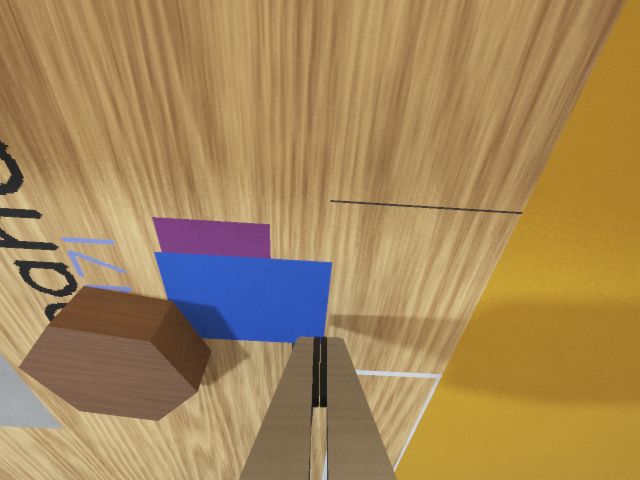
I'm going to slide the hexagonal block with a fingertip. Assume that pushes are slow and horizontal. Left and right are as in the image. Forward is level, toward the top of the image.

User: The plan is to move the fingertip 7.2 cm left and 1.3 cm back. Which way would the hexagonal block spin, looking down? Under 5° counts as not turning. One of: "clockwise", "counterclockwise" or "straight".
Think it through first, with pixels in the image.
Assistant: The push goes from (320, 341) to (151, 359).
In the image, it goes mostly left.
The center of mass is at (123, 358). Projected to the push's height, it's at (120, 364).
The push's line passes through the center of mass.
Pushing left, through the center of mass, slides it with almost no turn.
Answer: straight

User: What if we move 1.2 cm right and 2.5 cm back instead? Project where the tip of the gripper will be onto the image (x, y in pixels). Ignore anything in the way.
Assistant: (346, 377)
